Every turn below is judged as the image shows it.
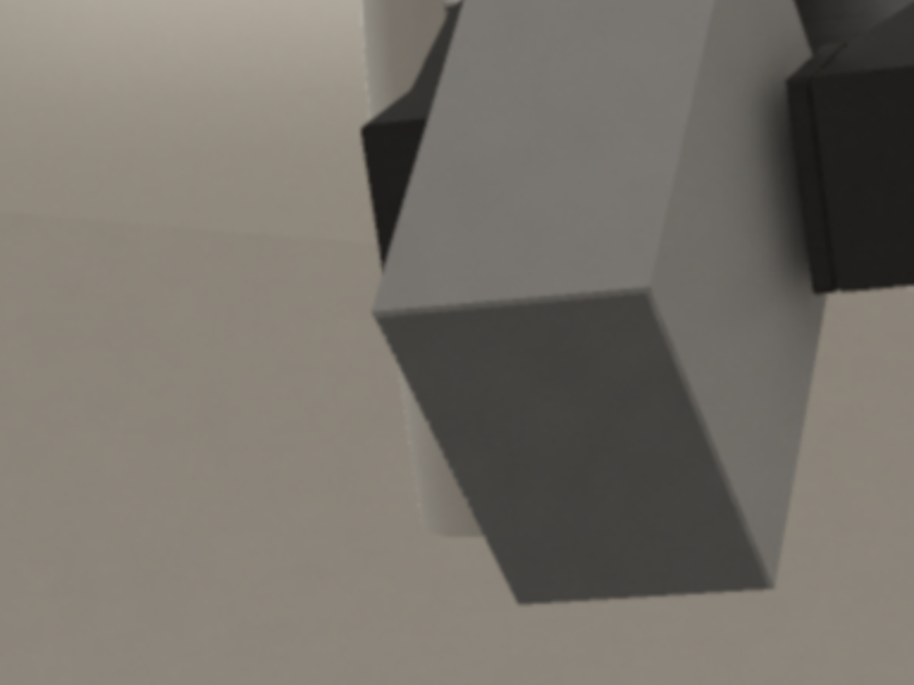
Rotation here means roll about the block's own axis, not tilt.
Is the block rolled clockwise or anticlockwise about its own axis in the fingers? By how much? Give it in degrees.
anticlockwise, 4°
